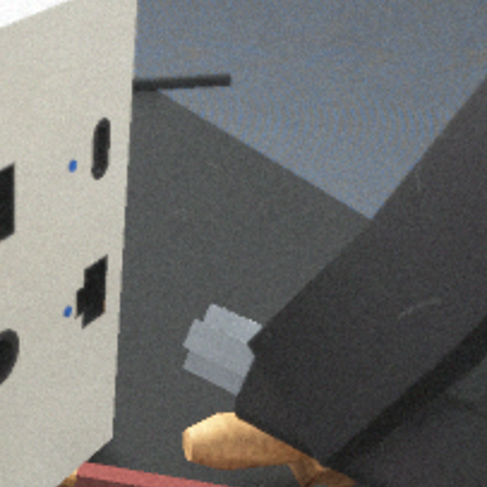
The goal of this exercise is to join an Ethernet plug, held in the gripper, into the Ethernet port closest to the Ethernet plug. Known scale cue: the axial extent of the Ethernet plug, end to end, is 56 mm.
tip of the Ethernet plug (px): [207, 339]
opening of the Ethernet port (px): [94, 291]
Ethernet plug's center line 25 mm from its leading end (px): [324, 395]
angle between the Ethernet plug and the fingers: 61°
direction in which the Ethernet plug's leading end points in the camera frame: [-0.63, -0.30, 0.72]
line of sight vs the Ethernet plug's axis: 52°
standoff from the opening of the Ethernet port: 23.0 mm
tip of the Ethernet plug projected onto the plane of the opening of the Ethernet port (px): [94, 295]
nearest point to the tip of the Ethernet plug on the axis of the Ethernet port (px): [207, 335]
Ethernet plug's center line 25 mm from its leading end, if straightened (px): [346, 393]

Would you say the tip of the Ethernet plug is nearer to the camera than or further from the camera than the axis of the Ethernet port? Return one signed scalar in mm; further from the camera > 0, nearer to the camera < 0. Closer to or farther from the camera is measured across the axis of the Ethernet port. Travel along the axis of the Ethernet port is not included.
0.4

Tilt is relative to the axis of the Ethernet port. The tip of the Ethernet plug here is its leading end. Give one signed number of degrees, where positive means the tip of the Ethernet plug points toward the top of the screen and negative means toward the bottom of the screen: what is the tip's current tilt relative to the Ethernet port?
3

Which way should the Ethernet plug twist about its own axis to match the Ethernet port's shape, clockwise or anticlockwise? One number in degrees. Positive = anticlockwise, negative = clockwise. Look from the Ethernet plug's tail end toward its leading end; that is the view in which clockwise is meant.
35

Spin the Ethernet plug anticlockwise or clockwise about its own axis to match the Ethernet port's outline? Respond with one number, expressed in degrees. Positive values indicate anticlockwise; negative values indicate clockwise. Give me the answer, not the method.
35

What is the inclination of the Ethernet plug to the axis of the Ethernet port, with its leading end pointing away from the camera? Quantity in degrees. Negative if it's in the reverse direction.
16

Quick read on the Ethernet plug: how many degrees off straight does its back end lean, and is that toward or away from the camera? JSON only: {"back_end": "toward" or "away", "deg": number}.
{"back_end": "toward", "deg": 16}
